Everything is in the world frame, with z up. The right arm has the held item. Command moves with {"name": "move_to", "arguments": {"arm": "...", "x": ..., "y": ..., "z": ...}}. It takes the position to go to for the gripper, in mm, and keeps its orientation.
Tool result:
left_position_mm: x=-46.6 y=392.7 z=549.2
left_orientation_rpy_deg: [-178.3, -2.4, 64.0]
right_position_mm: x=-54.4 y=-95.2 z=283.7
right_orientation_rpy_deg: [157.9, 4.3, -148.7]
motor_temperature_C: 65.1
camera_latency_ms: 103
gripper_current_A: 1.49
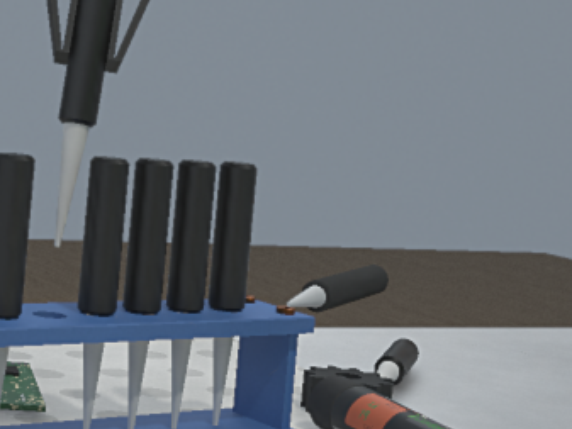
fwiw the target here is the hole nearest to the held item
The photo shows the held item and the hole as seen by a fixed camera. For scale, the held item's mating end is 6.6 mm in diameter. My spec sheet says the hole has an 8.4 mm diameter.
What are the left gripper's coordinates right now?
x=-46.6 y=392.7 z=549.2
